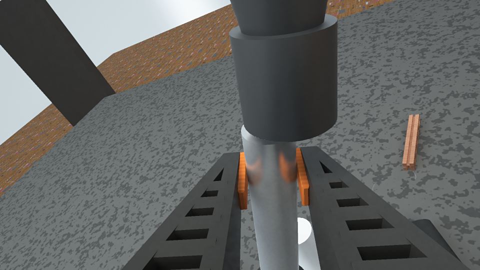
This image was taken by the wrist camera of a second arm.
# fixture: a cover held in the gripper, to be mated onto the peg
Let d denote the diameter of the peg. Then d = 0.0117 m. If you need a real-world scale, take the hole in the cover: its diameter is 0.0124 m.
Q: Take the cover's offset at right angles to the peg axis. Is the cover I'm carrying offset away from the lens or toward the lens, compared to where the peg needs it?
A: It's offset toward the lens.
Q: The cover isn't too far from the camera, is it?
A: No, it isn't.
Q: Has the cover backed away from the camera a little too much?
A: No
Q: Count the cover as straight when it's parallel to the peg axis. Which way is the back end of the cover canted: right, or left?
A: It's canted left.
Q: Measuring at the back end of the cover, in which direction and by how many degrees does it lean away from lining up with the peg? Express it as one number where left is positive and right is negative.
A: +2°
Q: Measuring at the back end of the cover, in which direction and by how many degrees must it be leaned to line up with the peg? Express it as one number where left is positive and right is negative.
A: -2°
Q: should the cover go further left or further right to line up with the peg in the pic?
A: further left
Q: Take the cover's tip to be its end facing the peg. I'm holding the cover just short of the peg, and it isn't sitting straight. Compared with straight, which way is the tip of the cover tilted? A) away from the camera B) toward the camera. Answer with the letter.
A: B
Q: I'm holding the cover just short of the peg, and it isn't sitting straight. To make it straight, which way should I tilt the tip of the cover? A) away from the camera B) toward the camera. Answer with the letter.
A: A
